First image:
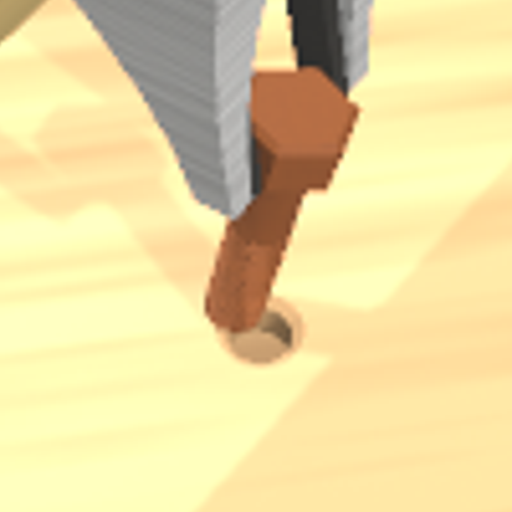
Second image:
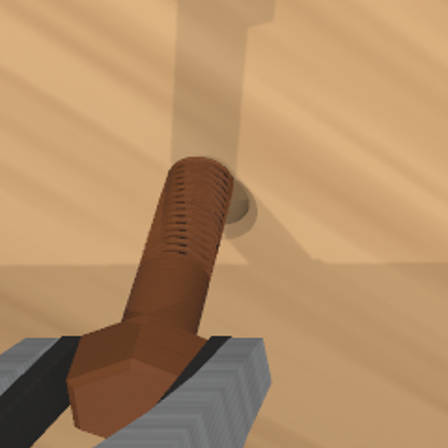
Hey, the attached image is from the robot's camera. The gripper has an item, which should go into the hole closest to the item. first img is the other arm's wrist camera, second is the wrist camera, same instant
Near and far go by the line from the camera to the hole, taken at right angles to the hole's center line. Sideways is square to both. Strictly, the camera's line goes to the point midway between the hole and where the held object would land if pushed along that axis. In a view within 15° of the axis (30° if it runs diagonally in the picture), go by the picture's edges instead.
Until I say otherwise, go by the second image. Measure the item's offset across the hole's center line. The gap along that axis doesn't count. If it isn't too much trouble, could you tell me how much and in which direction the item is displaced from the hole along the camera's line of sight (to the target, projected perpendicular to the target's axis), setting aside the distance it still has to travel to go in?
3 mm toward the camera
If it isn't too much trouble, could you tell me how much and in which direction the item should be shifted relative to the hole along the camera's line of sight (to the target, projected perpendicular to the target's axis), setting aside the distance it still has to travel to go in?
3 mm away from the camera
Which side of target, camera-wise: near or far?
Near.
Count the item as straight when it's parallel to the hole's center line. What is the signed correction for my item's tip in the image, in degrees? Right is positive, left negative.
9°
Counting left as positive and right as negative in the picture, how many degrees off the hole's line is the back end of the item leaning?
-9°
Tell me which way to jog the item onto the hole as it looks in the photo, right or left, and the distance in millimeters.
Right, 2 millimeters
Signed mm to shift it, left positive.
-2 mm
